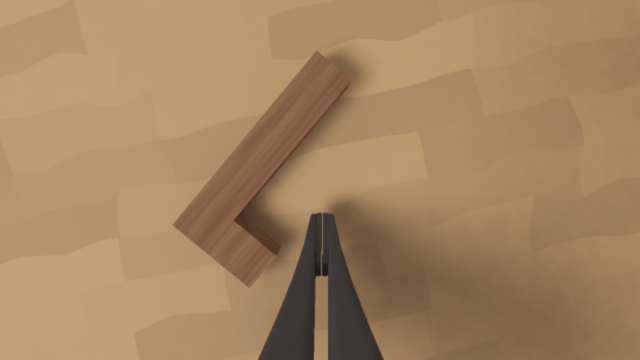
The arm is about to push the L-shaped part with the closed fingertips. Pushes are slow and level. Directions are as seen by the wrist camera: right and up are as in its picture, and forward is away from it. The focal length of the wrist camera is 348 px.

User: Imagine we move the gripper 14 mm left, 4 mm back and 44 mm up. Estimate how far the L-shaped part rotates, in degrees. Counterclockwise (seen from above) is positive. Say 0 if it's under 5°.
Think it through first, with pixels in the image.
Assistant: The push goes from (322, 219) to (284, 102).
In the image, it goes mostly up.
The center of mass is at (259, 173).
The push's line passes right of the center of mass.
Pushing up, right of the center of mass, turns it counterclockwise.
Answer: 20
